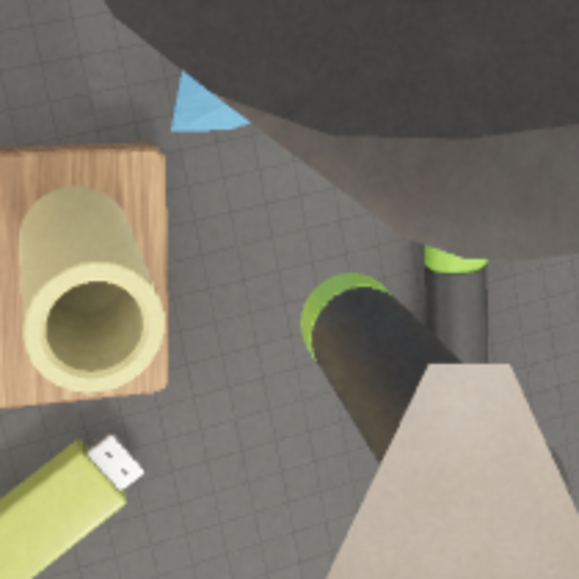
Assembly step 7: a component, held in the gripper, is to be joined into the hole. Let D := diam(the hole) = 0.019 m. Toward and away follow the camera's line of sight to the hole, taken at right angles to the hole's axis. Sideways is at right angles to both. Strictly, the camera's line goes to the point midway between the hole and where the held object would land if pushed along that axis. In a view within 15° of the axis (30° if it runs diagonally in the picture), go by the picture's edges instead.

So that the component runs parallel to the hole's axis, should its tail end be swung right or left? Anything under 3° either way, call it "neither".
neither

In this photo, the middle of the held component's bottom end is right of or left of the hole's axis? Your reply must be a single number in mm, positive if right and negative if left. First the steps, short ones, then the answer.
Leading end at (348, 319), hole at (95, 328)
Gap along the axis ≈ 32.1 mm
Pushed straight in, it lands at (307, 272)
Its miss has a component of 213.8 px right
Scale that way ≈ 4.99 px/mm
Offset = 213.8 / 4.99 = 42.8 mm
Answer: 42.8

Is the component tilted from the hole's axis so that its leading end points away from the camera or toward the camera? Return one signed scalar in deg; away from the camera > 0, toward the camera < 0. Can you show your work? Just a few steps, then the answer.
Leading end at (348, 319)
30 mm back along its center line: (383, 362)
If it were straight, that would be at (396, 375)
The difference has a component of 17.6 px toward the camera
At about 5.54 px/mm, that's 17.6 / 5.54 = 3.2 mm
Its tail end leans asin(3.2 / 30) = 6° that way, so its leading end points away from the camera
Answer: 6
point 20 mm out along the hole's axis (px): (102, 362)
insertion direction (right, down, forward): [-0.34, -0.17, 0.92]
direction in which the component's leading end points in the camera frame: [-0.27, -0.09, 0.96]
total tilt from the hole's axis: 6°
